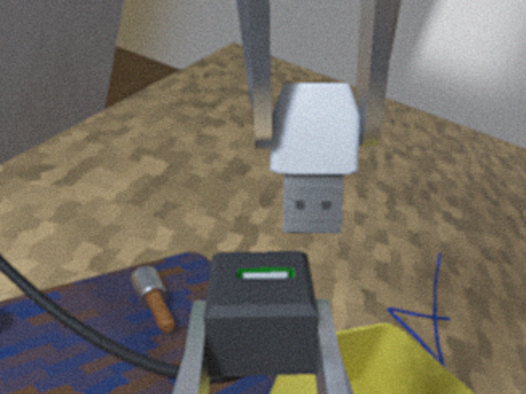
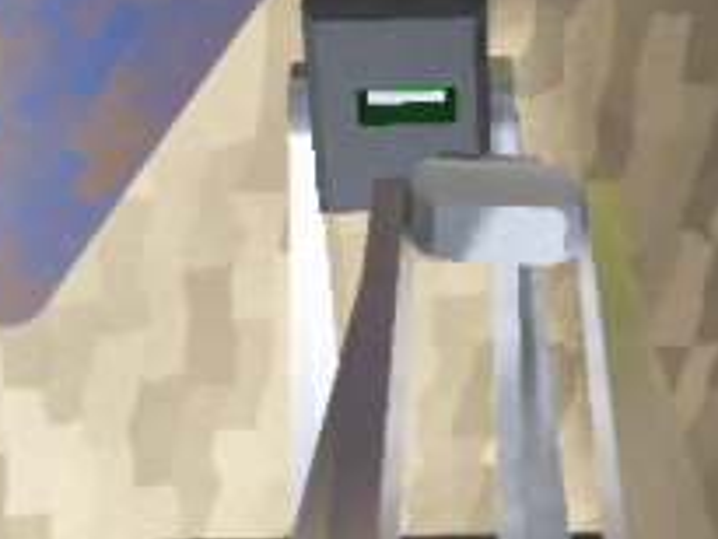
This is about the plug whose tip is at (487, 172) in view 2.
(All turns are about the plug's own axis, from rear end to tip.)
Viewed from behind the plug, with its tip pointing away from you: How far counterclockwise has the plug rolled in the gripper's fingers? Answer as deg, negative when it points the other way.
-3.9
